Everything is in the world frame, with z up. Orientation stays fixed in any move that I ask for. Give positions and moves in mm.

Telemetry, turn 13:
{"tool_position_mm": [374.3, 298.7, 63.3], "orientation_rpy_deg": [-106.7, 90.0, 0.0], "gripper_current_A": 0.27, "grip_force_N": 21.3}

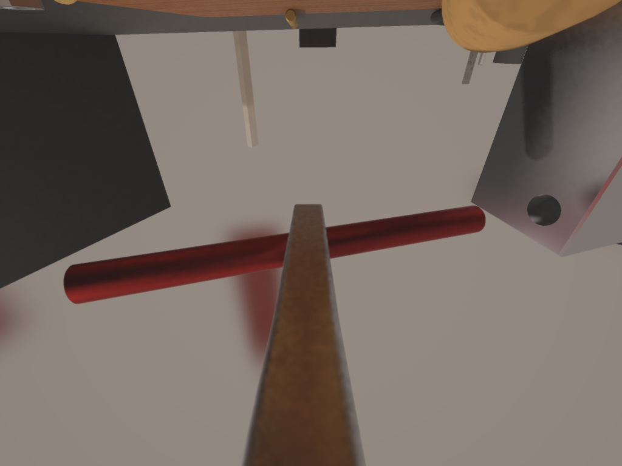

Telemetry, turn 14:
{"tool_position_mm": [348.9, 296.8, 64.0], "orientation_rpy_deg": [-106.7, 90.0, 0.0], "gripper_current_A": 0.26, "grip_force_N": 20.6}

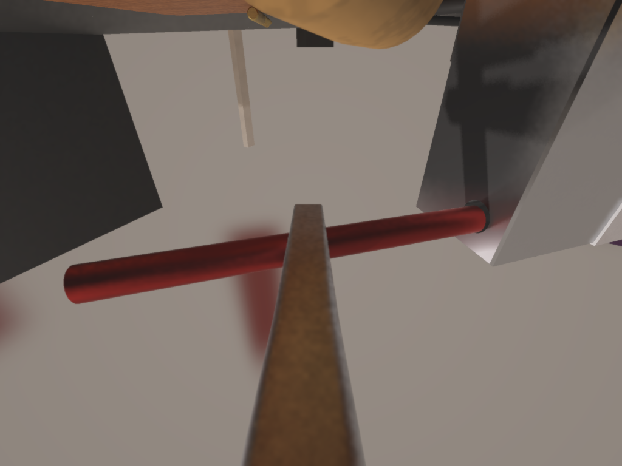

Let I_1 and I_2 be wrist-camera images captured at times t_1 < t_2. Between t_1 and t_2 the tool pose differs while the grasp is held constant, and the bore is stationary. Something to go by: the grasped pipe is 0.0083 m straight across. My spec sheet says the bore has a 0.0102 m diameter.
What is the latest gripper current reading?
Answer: 0.26 A

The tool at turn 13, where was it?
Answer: [374.3, 298.7, 63.3]

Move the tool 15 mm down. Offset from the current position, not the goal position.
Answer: [0.0, 0.0, -15.0]
